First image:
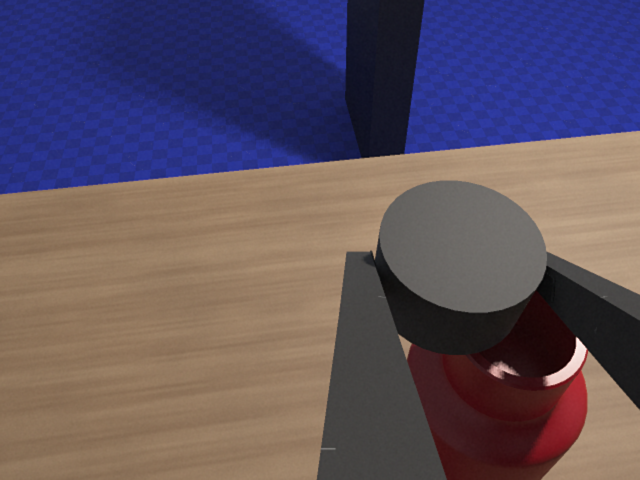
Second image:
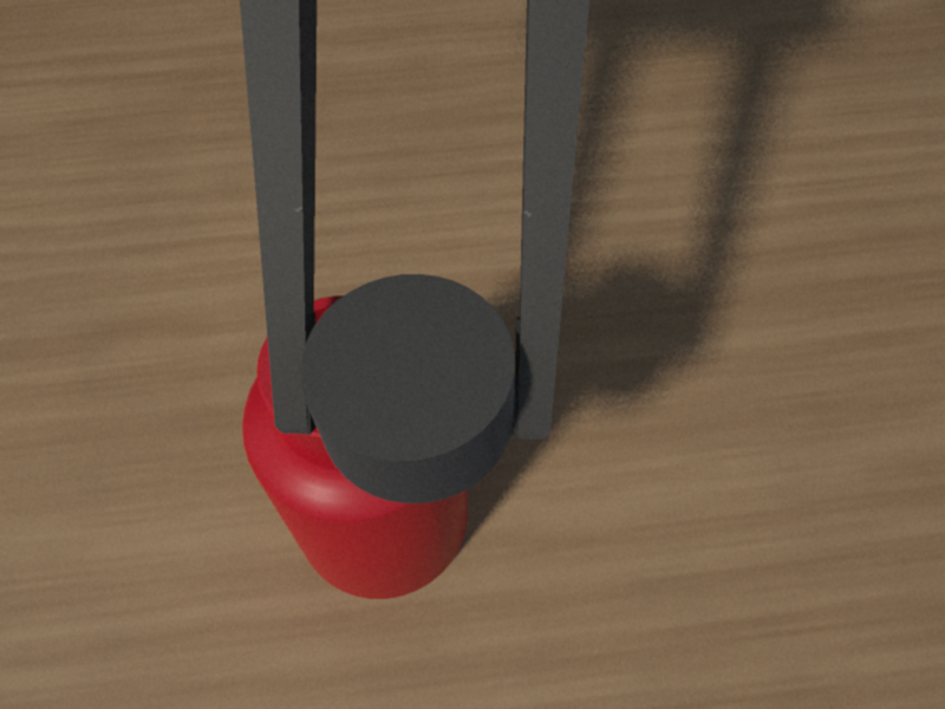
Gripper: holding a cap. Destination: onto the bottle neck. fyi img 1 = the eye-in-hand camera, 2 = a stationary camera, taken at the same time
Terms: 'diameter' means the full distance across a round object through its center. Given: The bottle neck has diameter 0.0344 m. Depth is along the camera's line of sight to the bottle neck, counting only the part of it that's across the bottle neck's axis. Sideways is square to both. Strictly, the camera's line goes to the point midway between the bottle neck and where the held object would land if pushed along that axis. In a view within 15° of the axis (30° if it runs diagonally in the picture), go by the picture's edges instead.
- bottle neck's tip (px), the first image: (520, 327)
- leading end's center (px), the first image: (445, 287)
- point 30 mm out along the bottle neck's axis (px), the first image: (556, 255)
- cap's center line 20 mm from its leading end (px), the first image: (461, 243)
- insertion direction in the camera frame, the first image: [0.00, 0.65, 0.76]
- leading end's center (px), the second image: (417, 412)
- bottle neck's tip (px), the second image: (336, 362)
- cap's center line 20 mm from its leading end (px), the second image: (407, 365)
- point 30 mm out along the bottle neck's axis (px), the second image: (314, 290)
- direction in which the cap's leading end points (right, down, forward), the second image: [0.04, 0.50, 0.87]
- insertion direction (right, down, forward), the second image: [0.01, 0.46, 0.89]
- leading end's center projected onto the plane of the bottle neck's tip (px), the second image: (418, 414)
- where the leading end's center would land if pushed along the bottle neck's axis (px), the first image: (444, 290)
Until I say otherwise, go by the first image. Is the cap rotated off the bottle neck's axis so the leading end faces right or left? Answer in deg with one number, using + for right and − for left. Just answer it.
-3
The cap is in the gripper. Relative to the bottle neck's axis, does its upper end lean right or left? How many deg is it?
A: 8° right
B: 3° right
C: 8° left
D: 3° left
B
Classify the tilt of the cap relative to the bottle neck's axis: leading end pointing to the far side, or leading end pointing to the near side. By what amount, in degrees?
far side, 1°
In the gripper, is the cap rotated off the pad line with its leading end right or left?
left
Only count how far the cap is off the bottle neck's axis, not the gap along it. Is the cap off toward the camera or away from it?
away
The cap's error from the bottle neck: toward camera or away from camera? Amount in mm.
Away from camera, 2.3 mm.
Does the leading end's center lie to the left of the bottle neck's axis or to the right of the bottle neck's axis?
left
